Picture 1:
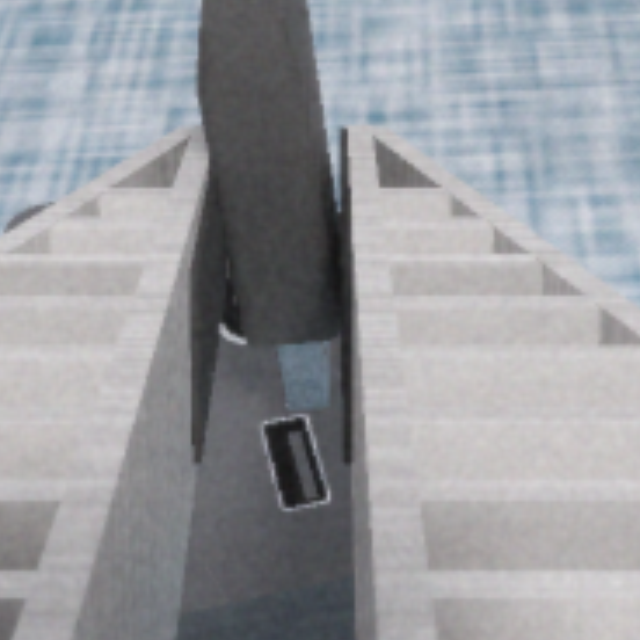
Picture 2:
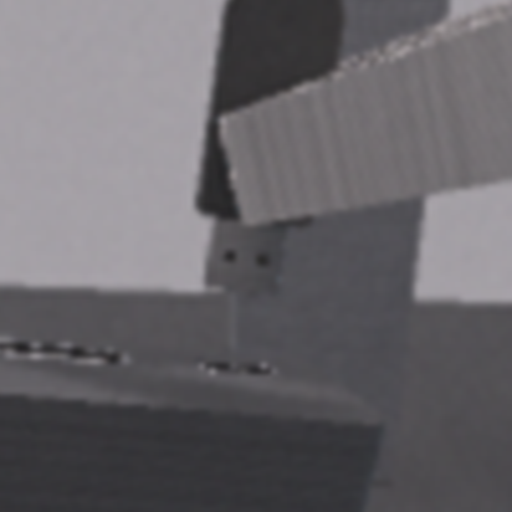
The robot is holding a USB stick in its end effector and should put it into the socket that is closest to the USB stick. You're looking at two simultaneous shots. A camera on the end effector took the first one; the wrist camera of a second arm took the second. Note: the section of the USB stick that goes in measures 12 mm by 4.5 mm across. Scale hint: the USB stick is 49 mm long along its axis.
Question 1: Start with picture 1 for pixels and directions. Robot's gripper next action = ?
Swing the USB stick's rear end 3 deg to the right and 2 deg toward the viewer, pivoting on its leading end. Twist it 13 deg anticlockwise, as seen from its rear end. Move the USB stick 2 mm to the left and 2 mm toward the viewer. Then guide it straight in.
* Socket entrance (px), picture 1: [294, 461]
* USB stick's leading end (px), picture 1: [308, 369]
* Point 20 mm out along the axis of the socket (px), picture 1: [282, 334]
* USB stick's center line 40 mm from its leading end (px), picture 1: [257, 67]
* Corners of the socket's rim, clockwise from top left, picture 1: [262, 425], [304, 416], [328, 500], [284, 509]
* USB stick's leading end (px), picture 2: [239, 289]
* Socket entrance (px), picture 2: [237, 368]
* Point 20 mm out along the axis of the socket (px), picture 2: [260, 248]
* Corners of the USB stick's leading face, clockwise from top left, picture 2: [202, 282], [275, 289], [277, 296], [204, 289]
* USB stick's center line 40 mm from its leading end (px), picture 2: [280, 34]
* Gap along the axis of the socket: 13 mm
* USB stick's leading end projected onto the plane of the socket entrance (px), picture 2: [225, 364]
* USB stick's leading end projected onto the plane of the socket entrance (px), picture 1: [315, 448]
